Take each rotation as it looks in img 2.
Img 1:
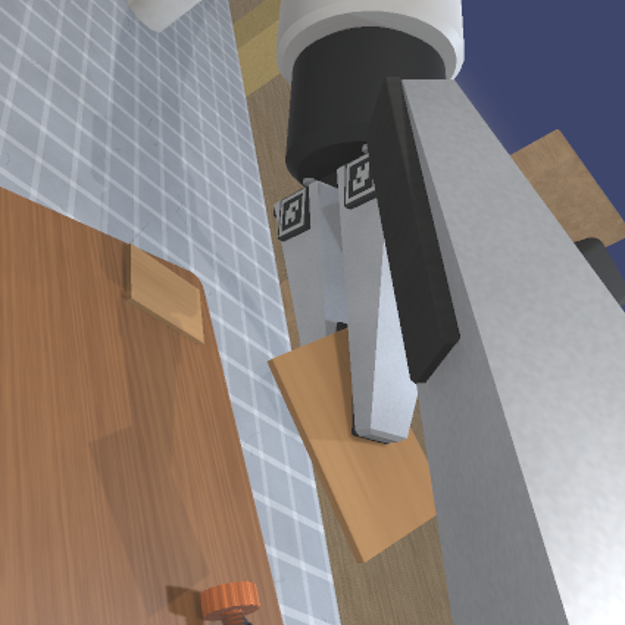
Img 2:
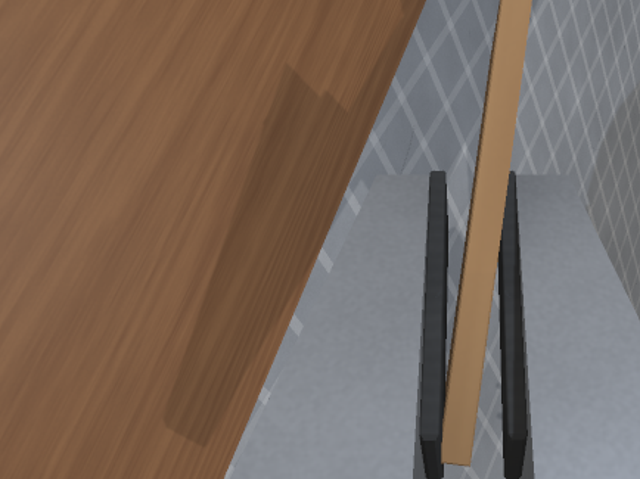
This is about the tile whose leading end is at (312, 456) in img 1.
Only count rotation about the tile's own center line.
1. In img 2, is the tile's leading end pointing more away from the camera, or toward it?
Away
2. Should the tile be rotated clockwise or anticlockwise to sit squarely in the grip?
Anticlockwise
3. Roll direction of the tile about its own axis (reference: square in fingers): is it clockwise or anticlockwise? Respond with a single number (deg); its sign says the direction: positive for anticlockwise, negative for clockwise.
-8
